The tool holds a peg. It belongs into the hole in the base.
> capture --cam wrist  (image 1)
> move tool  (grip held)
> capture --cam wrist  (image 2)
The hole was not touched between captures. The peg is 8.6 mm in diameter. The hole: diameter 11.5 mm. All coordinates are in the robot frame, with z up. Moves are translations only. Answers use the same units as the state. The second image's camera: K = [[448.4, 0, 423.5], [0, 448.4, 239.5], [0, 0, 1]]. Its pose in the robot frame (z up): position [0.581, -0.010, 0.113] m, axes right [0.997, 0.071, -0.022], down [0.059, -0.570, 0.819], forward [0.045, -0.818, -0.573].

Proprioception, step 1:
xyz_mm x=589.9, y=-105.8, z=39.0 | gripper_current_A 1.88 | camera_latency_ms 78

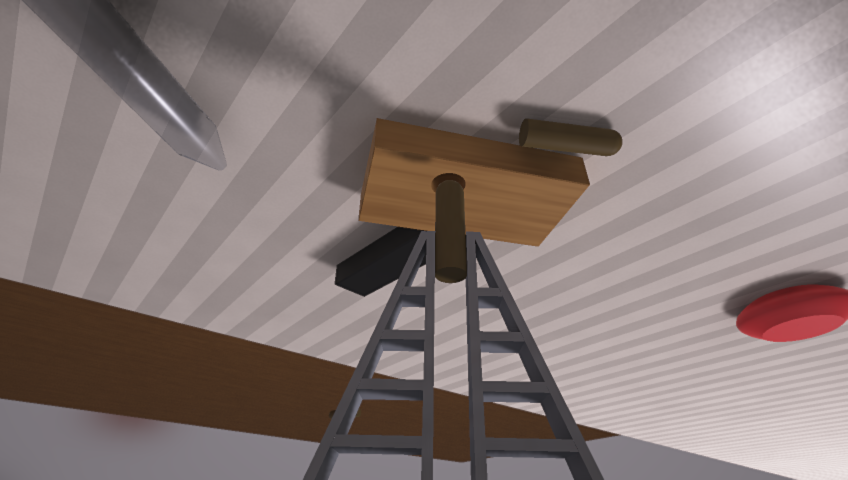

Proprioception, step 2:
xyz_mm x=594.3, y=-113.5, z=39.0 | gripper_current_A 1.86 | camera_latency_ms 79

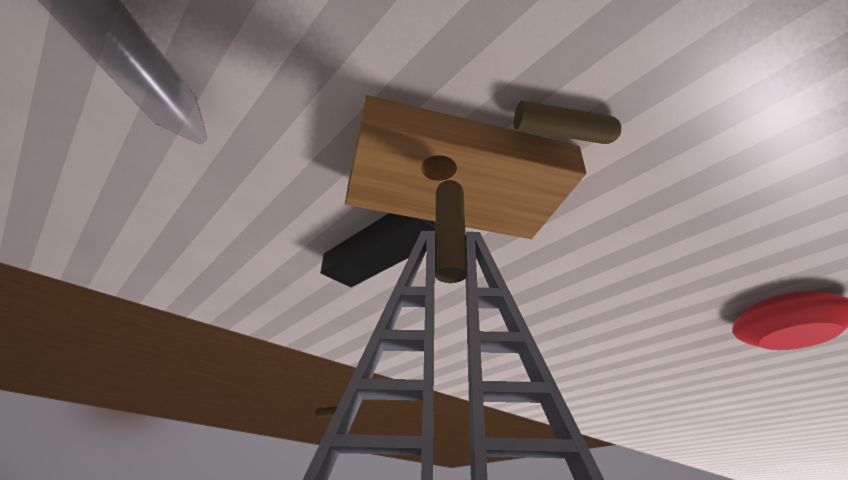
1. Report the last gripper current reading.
1.86 A
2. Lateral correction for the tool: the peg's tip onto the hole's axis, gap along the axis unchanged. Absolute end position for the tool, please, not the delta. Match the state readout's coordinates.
x=591.0, y=-113.8, z=39.0
